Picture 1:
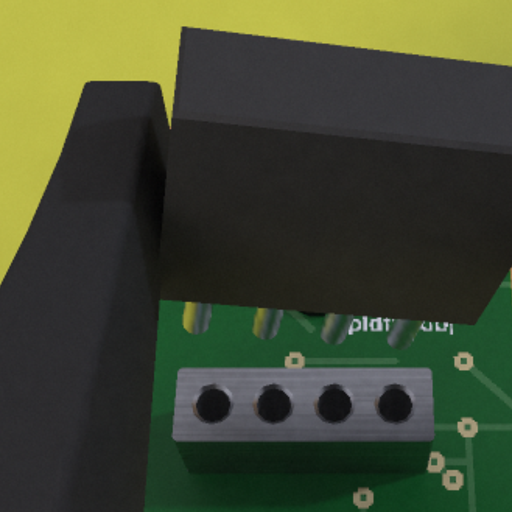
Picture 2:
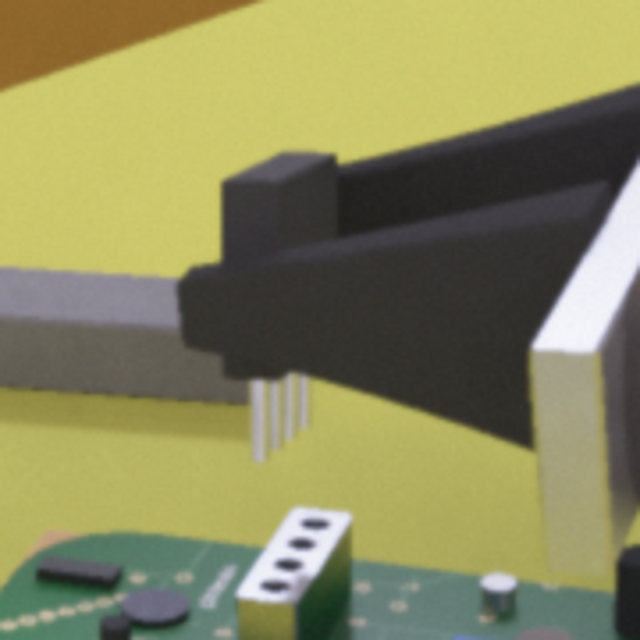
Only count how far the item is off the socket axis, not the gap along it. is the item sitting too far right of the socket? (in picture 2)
no
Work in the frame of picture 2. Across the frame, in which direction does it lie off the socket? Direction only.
left
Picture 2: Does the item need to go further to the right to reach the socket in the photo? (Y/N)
Y
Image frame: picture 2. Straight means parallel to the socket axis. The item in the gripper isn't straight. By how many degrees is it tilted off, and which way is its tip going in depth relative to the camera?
11°, tip toward the camera
